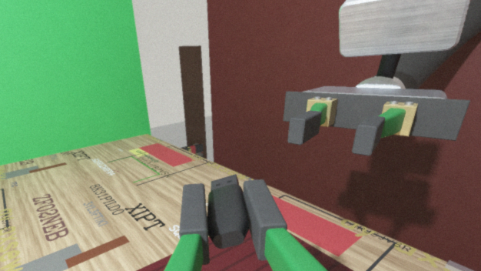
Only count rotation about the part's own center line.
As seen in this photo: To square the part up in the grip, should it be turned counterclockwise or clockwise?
Clockwise
